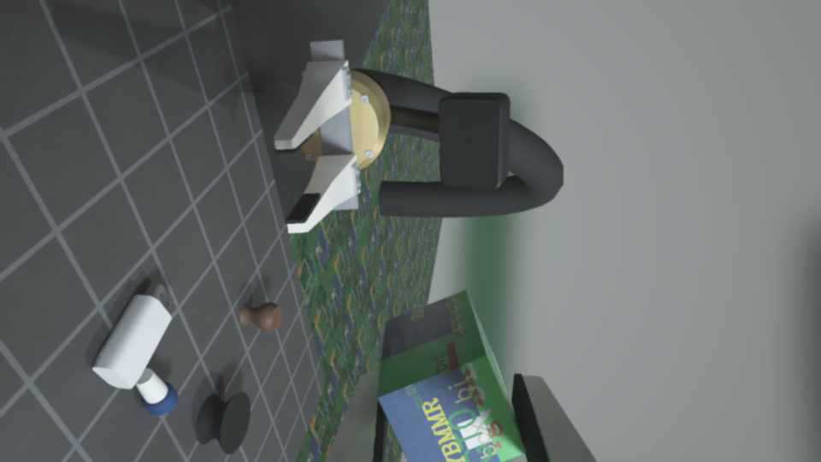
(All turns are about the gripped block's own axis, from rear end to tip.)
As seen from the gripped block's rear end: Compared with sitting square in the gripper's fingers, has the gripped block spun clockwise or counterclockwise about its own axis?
Counterclockwise
